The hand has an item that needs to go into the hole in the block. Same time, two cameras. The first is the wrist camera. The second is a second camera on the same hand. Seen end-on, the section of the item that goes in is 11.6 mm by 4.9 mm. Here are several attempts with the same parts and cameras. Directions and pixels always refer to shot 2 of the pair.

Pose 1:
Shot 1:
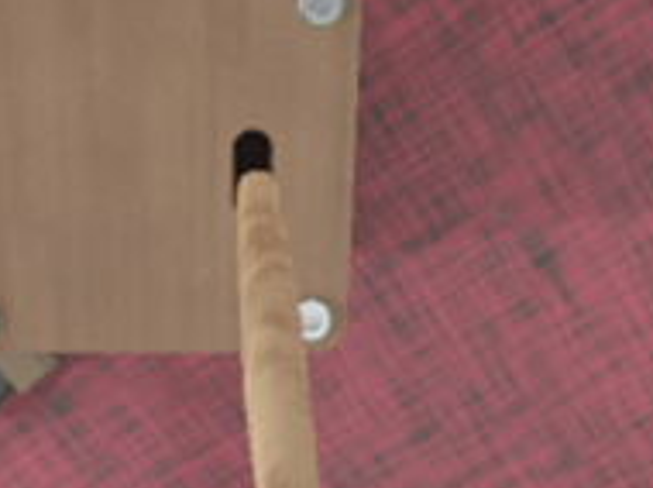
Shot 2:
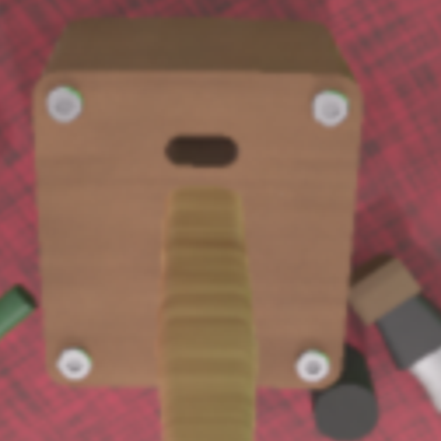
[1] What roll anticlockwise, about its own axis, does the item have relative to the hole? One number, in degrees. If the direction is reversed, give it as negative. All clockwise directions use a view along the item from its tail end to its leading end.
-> 0
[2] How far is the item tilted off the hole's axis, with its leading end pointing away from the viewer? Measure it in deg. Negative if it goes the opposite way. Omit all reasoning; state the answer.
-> 0
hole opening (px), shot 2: (202, 151)
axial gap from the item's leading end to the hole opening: 22.5 mm

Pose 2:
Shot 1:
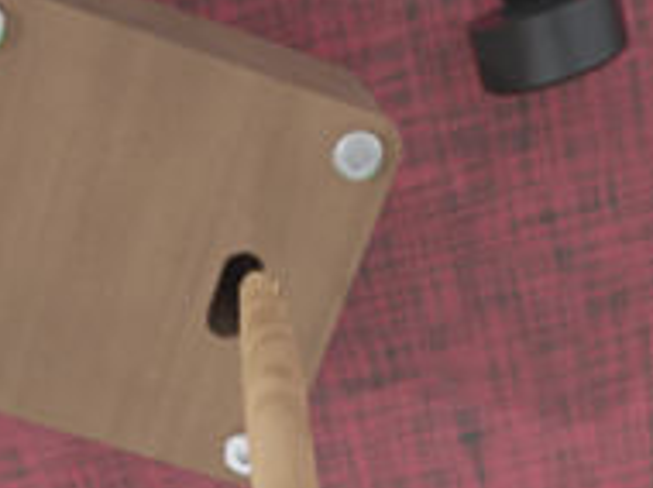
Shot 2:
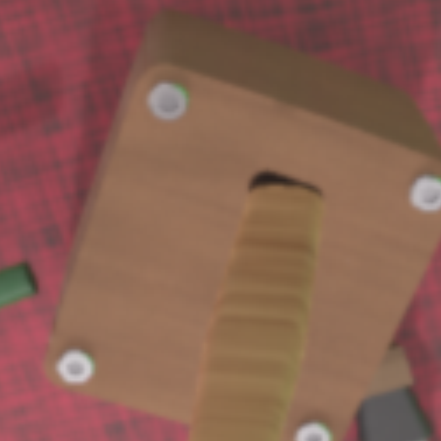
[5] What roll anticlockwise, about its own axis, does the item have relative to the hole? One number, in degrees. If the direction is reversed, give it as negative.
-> +19
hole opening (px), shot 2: (286, 194)
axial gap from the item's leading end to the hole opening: 9.1 mm

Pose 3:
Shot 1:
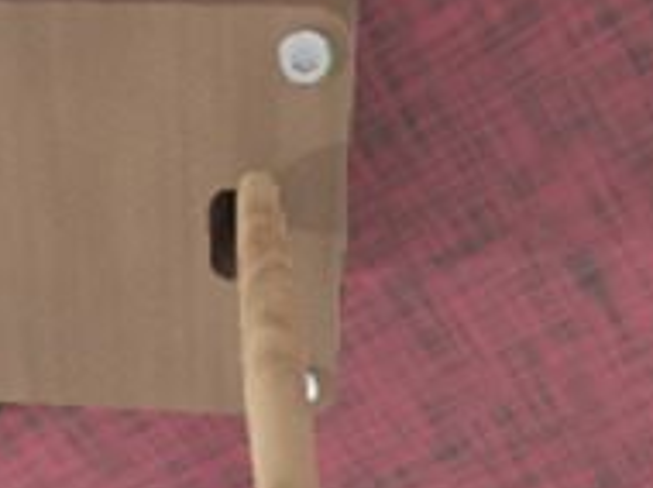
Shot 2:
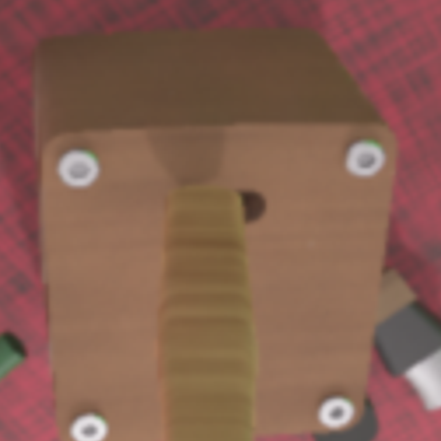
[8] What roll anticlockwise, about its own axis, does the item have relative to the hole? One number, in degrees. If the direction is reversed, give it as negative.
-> 0
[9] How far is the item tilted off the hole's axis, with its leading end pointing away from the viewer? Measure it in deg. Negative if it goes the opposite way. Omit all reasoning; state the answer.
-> +9
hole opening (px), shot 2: (226, 207)
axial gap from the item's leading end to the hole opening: 1.7 mm

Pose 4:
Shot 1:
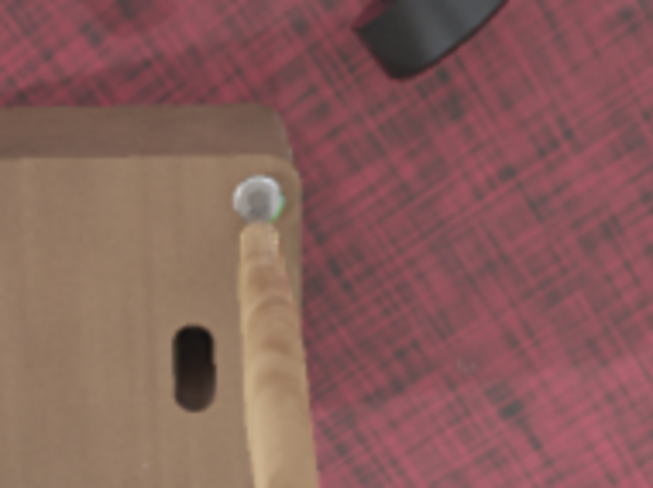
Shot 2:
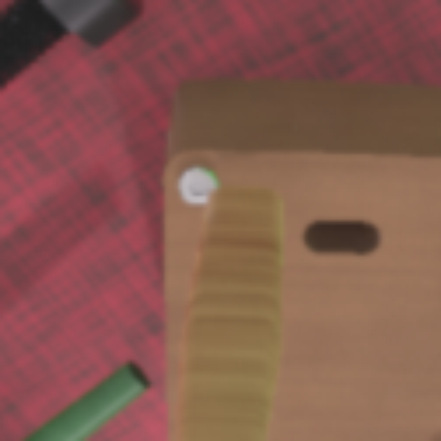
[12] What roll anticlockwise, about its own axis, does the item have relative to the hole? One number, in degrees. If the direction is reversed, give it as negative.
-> -1
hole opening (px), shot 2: (342, 237)
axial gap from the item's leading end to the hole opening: 4.2 mm

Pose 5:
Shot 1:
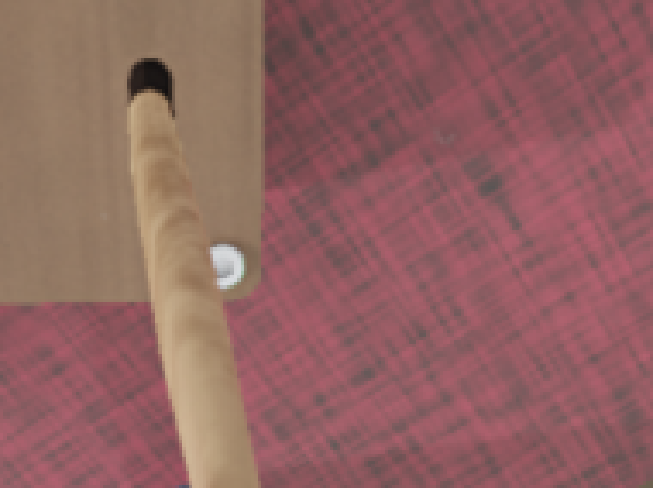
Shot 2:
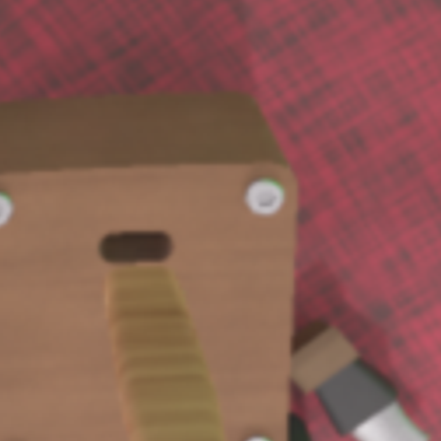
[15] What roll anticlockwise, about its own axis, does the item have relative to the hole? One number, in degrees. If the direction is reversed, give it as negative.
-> -1
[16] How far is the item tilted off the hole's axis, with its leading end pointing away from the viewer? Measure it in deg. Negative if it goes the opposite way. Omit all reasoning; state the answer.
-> +6
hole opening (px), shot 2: (136, 247)
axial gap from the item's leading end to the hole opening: 12.1 mm
